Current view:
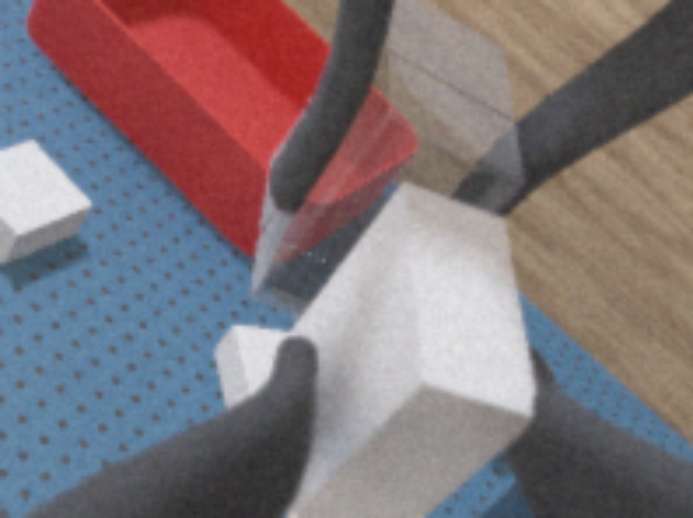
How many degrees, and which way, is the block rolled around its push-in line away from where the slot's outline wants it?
3° counterclockwise.
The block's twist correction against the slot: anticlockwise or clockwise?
The twist correction is clockwise.
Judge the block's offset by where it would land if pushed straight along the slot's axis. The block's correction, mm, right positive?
-2.0 mm
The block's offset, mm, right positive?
2.0 mm
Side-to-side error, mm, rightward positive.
2.0 mm
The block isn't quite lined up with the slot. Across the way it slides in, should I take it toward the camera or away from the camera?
away
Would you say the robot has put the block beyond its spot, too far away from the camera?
No
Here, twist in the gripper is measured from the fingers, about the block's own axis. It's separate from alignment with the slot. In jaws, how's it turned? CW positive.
+25°
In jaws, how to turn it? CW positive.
-25°
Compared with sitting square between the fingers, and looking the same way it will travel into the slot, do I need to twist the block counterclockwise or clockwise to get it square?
counterclockwise
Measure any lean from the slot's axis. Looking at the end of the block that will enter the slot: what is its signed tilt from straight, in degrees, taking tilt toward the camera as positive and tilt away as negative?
6°
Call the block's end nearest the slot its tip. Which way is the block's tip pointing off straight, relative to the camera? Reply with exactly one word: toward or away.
toward
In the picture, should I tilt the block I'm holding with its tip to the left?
No
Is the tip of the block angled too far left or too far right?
Too far left
